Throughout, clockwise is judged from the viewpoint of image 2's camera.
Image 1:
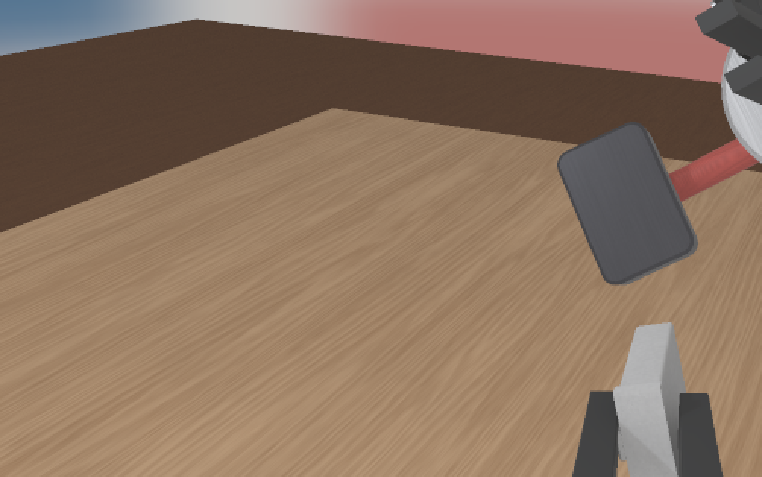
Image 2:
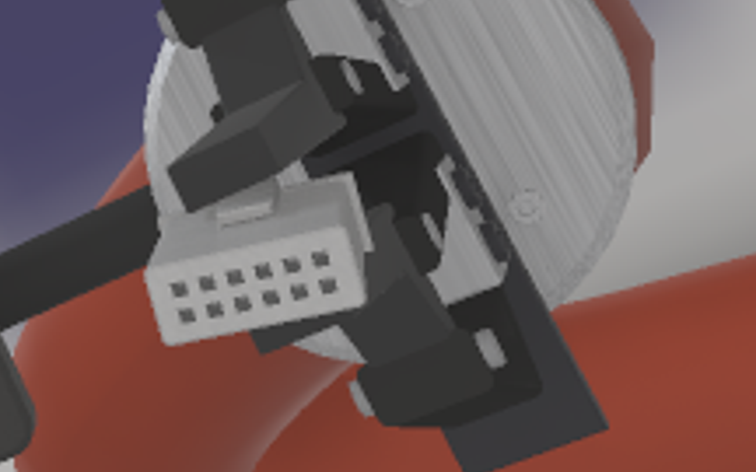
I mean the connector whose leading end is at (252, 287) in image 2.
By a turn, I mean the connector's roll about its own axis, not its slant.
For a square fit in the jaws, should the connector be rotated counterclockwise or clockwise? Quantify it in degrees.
counterclockwise, 12°
